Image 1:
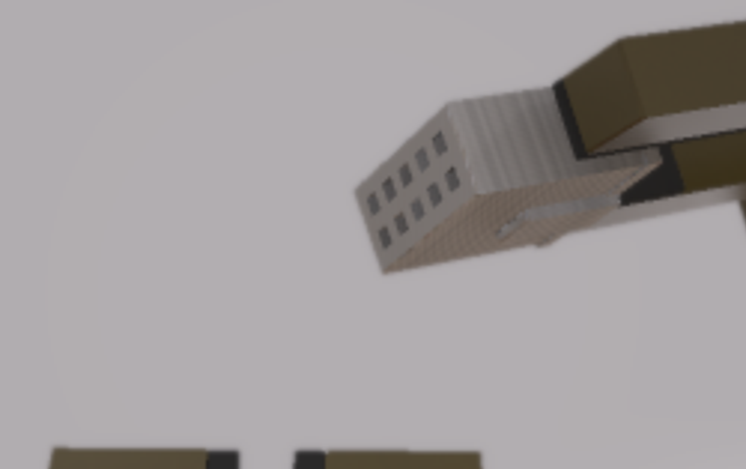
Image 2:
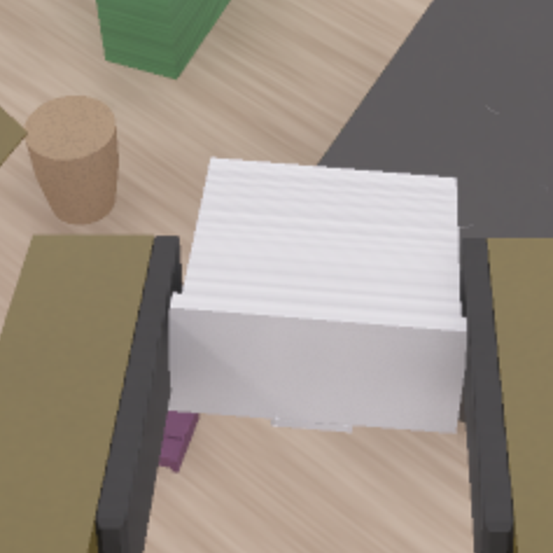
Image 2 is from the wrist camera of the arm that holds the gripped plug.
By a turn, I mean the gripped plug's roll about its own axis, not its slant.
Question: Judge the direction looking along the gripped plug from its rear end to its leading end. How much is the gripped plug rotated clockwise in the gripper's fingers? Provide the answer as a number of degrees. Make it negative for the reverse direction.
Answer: 4
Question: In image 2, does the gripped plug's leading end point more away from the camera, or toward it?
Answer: Away
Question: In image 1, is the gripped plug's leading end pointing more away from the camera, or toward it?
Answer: Toward
